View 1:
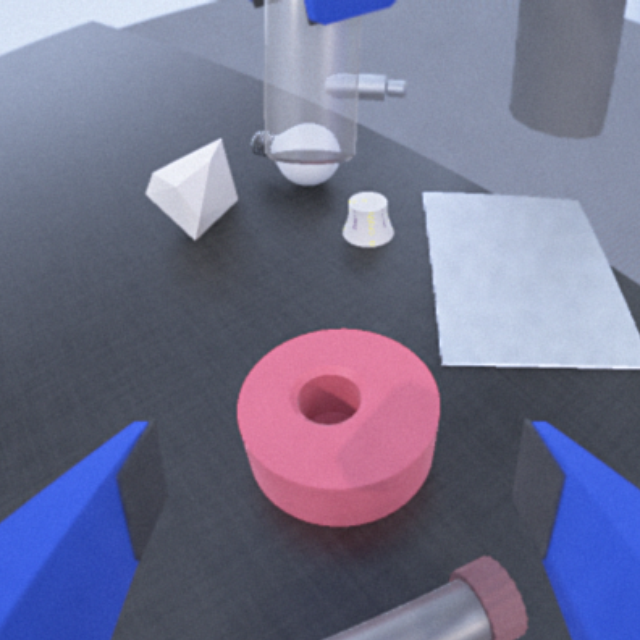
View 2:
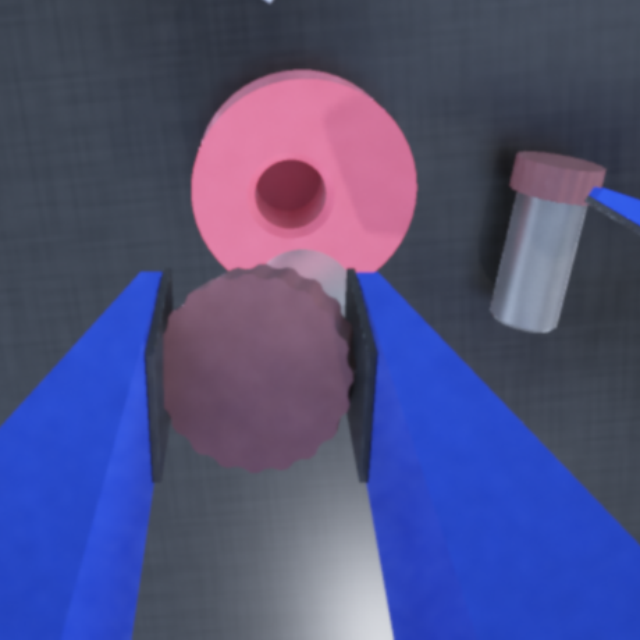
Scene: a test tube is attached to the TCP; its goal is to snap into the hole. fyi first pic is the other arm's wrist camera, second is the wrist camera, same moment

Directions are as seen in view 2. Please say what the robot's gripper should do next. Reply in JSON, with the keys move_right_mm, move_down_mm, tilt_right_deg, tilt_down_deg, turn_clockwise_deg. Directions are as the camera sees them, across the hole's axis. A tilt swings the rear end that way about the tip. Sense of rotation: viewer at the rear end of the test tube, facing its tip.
{"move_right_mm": 1.2, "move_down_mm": 0.9, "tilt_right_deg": 11, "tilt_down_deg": 12, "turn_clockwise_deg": 0}
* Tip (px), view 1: (310, 156)
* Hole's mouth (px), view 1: (328, 394)
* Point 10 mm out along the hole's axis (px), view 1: (326, 370)
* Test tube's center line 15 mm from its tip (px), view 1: (311, 83)
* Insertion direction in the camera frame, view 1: [0.05, 0.64, 0.77]
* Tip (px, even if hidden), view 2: (304, 301)
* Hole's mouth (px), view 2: (290, 196)
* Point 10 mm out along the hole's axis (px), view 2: (292, 206)
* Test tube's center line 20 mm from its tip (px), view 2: (286, 326)
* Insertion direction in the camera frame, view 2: [0.00, -0.28, 0.96]
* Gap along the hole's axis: 72.8 mm
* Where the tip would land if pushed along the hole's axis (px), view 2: (286, 193)
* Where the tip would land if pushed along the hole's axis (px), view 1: (329, 390)
